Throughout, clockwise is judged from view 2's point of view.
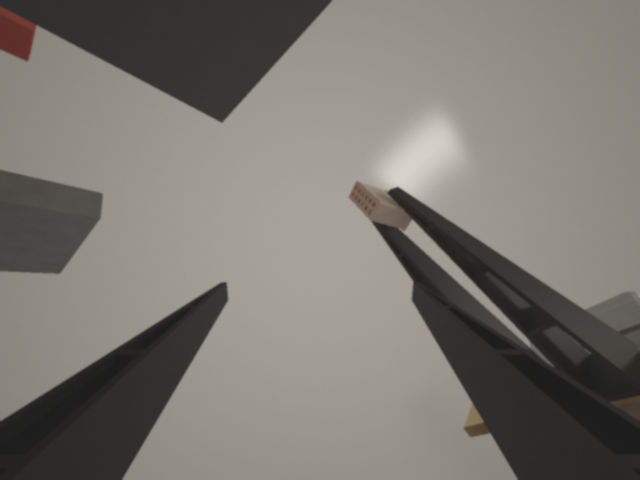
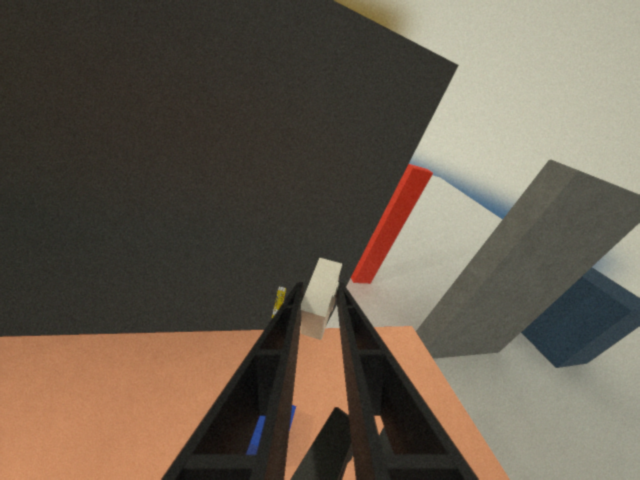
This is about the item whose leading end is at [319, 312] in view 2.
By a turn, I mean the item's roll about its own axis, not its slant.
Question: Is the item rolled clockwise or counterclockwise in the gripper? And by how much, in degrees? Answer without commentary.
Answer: Clockwise, 17 degrees

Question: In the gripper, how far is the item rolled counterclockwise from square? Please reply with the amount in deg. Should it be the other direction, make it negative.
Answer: -17

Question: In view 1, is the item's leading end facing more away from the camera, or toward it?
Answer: Toward
